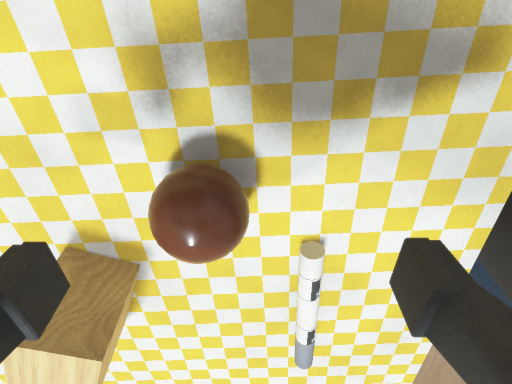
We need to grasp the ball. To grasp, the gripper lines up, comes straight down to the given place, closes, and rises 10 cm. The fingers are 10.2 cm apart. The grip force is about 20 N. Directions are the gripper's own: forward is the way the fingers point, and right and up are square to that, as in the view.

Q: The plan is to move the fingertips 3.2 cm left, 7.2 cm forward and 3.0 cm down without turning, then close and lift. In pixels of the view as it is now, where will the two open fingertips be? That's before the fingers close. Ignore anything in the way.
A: (89, 200) and (276, 198)

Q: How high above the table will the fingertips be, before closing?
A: 1.3 cm

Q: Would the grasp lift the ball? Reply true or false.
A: true

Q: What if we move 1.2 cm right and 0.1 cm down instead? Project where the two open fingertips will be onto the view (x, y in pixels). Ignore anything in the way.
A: (100, 264) and (435, 261)

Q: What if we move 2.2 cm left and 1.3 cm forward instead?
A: (14, 235) and (315, 231)

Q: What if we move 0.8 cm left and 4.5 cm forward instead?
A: (94, 182) and (337, 179)

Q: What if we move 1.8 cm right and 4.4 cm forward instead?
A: (156, 183) and (401, 180)

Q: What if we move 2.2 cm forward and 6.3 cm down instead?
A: (133, 317) and (346, 315)
